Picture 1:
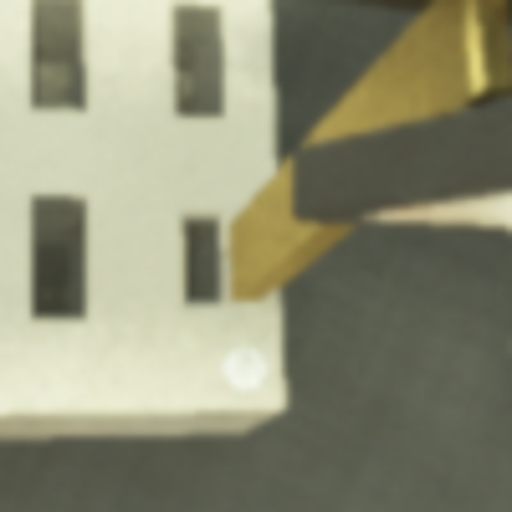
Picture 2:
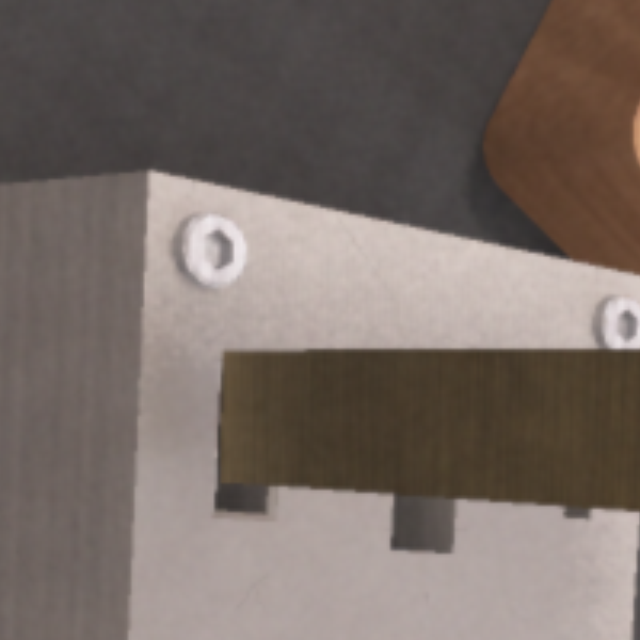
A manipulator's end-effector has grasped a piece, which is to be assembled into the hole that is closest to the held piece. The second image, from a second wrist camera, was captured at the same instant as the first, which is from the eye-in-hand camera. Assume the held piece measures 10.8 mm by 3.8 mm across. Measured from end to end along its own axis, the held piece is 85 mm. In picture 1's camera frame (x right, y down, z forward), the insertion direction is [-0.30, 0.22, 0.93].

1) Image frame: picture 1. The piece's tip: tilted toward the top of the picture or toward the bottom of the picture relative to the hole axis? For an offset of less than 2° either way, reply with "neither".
neither
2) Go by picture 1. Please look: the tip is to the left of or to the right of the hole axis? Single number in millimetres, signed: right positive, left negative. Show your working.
Tip at (242, 265), hole at (203, 260)
Gap along the axis ≈ 4.7 mm
Pushed straight in, it lands at (235, 272)
Its miss has a component of 32.2 px right
Scale that way ≈ 7.13 px/mm
Offset = 32.2 / 7.13 = 4.5 mm
=> 4.5
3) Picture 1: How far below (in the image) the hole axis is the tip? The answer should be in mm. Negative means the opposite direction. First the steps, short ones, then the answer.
Tip at (242, 265), hole at (203, 260)
Gap along the axis ≈ 4.7 mm
Pushed straight in, it lands at (235, 272)
Its miss has a component of 10.4 px toward the bottom of the picture
Scale that way ≈ 6.99 px/mm
Offset = 10.4 / 6.99 = 1.5 mm
=> 1.5
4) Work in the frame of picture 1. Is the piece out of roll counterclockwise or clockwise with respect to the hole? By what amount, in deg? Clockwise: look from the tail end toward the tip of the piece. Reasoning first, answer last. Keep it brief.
Across its tip, its midline runs from (239, 231) to (244, 299)
Matched to the hole, that would run from (241, 231) to (243, 299)
So it's rolled about 2° counterclockwise
=> 2° counterclockwise
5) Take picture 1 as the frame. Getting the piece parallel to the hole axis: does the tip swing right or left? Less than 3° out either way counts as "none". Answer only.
none
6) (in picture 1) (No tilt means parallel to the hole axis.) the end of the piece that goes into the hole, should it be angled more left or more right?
right
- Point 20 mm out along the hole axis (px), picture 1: (231, 224)
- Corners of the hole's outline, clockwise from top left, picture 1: (183, 216), (221, 217), (223, 303), (185, 303)
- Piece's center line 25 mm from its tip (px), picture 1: (291, 218)
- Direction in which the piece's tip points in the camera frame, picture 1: [-0.34, 0.22, 0.92]
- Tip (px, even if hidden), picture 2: (237, 417)
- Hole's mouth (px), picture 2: (248, 441)
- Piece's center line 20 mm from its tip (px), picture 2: (383, 422)
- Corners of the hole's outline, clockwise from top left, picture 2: (225, 366), (278, 373), (271, 514), (218, 511)
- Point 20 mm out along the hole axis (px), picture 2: (397, 448)
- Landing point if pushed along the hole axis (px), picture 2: (204, 416)
